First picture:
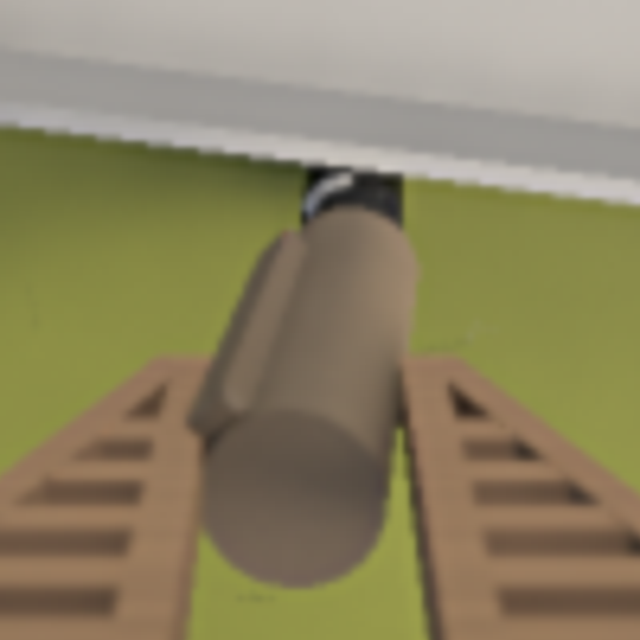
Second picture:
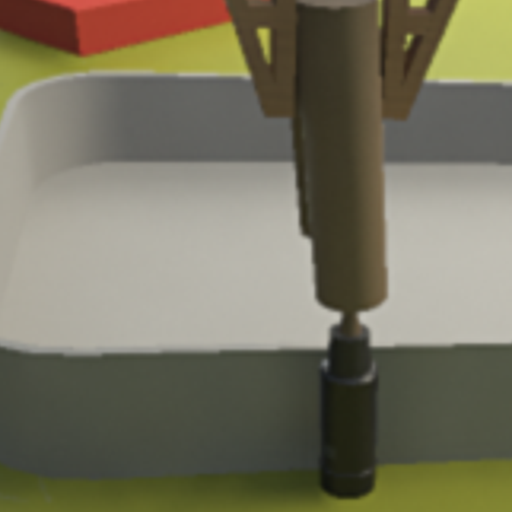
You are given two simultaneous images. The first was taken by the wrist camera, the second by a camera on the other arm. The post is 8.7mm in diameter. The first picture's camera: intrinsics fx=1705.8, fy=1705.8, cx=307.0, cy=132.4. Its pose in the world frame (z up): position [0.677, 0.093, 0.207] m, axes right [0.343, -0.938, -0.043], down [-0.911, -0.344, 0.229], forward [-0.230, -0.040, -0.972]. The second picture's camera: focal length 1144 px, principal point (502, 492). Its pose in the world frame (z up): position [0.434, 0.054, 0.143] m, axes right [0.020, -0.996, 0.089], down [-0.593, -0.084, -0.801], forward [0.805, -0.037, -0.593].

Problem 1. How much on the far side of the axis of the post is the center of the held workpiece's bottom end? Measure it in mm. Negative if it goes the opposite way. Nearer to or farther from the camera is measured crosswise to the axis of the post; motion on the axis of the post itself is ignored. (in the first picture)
0
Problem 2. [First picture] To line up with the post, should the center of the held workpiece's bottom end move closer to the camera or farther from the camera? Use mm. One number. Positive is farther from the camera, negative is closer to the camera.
0
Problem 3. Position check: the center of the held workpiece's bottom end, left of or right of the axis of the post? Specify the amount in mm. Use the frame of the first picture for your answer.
0 mm
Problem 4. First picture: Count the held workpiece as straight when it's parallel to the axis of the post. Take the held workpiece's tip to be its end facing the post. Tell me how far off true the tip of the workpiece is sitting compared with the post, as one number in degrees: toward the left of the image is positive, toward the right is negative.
-3°
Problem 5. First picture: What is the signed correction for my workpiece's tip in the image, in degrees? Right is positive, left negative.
-3°
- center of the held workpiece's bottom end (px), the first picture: (351, 271)
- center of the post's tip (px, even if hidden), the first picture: (349, 260)
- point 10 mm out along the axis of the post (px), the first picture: (347, 291)
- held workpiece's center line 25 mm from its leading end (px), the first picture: (328, 359)
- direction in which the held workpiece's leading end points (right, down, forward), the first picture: [0.10, -0.22, 0.97]
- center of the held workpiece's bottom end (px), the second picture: (351, 296)
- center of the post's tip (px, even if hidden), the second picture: (350, 306)
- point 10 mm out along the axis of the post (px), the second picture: (350, 257)
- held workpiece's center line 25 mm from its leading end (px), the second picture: (344, 166)
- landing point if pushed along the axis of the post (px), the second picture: (351, 307)
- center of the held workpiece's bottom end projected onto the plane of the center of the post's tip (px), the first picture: (351, 264)
